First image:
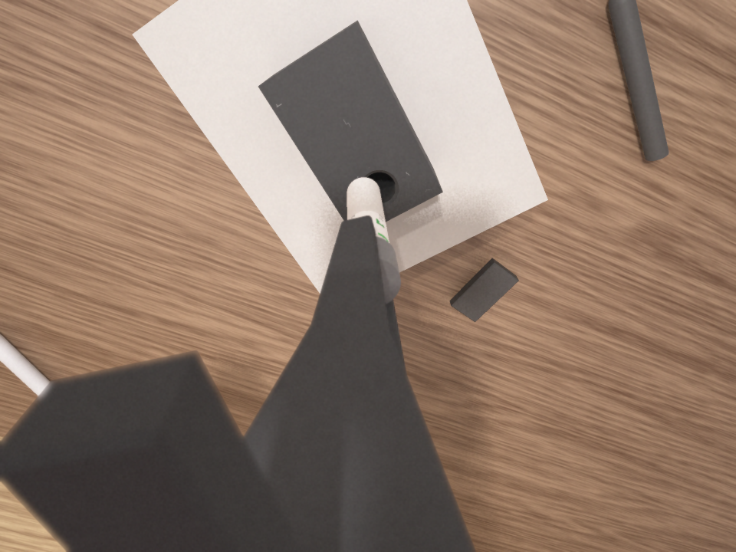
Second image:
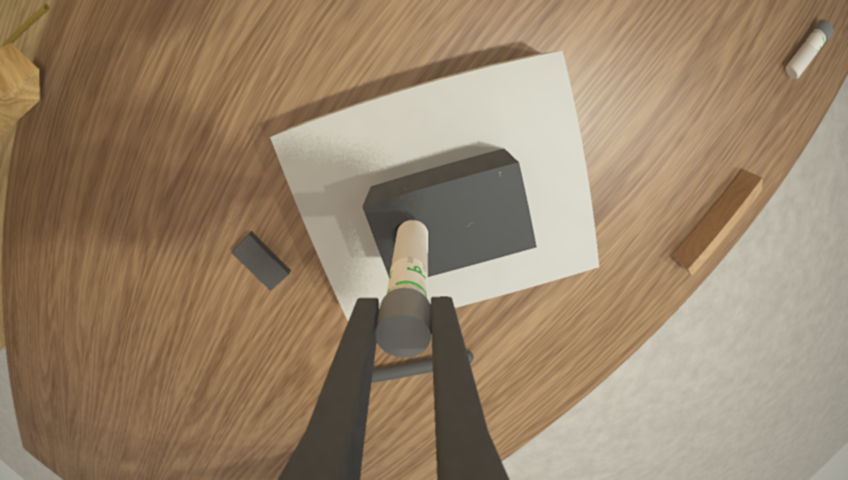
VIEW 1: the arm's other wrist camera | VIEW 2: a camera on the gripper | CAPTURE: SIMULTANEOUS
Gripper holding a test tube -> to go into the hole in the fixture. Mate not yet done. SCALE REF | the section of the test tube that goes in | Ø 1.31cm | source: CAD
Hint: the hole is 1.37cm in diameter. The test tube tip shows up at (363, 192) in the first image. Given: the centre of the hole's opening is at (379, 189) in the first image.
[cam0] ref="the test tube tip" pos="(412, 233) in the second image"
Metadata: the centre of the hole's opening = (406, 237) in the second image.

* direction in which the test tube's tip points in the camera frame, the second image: [0.01, -0.44, 0.90]
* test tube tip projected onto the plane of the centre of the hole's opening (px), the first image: (363, 185)
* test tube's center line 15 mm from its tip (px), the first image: (364, 206)
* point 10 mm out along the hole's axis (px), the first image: (379, 197)
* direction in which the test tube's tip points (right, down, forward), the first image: [-0.04, -0.50, 0.86]

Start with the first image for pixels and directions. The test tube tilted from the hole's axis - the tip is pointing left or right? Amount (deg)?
2° left

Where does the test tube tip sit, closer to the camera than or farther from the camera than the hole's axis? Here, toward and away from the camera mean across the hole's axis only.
closer

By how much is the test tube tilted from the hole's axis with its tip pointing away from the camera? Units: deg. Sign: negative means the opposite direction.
-1
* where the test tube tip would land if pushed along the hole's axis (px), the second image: (413, 225)
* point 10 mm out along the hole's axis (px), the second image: (405, 246)

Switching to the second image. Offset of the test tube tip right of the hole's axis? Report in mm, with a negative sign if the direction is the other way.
2.8

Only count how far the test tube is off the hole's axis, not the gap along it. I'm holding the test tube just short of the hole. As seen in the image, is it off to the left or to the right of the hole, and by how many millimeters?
To the right, 2.8 mm
